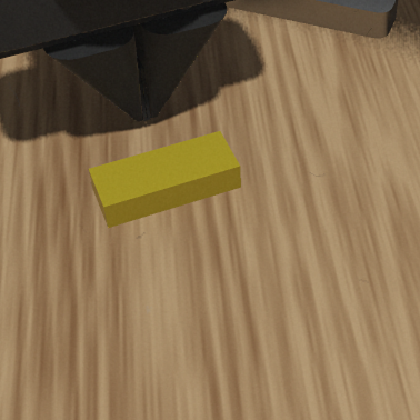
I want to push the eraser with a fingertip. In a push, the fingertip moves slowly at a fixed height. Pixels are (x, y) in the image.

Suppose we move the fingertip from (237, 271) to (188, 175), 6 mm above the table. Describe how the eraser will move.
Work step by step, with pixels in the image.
In the image, it goes mostly up.
The center of mass is at (165, 178).
The push's line passes right of the center of mass.
Pushing up, right of the center of mass, turns it counterclockwise.
Answer: It slides, and turns counterclockwise by about 20° (seen from above).
